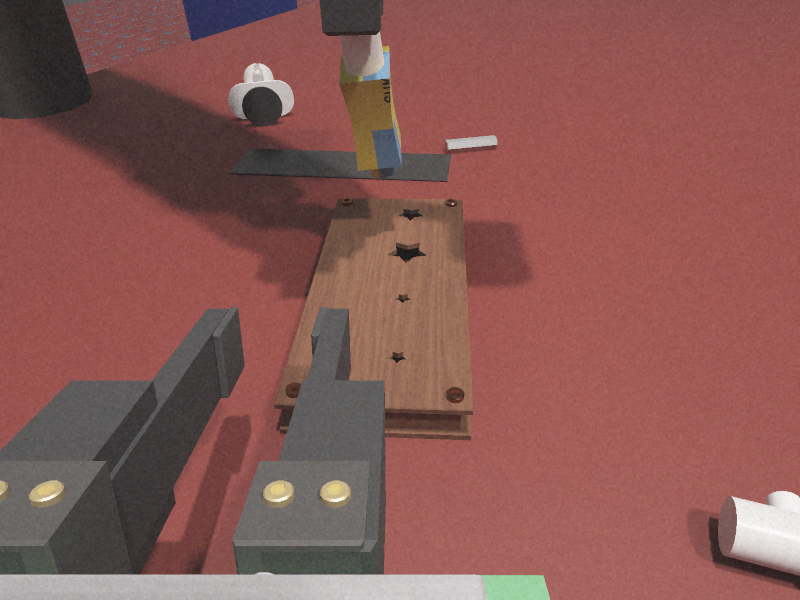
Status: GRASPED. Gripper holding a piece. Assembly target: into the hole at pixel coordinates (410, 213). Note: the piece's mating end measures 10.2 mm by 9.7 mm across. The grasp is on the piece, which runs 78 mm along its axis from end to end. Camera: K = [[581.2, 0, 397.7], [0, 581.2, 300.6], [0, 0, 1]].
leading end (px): (383, 173)
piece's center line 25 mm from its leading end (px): (375, 126)
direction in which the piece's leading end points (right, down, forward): [0.11, 0.59, 0.80]
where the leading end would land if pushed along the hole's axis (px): (385, 222)
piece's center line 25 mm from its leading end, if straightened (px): (381, 117)

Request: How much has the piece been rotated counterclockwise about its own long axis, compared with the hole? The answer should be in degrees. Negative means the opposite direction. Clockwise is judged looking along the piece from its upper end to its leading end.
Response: 3

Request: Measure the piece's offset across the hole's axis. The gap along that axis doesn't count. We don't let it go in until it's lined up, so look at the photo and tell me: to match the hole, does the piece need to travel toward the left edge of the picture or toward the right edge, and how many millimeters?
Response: Toward the right edge, 12 mm

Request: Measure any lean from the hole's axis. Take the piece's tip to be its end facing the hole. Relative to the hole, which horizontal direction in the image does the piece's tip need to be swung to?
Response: Left

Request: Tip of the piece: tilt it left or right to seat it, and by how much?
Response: Left by 5°

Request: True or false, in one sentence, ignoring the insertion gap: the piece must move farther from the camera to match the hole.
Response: True, it must move farther from the camera.

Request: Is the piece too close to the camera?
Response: Yes.

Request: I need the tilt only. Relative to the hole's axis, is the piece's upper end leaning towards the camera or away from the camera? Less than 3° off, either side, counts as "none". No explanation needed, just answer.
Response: towards

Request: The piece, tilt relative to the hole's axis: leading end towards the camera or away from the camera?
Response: away
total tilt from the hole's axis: 17°
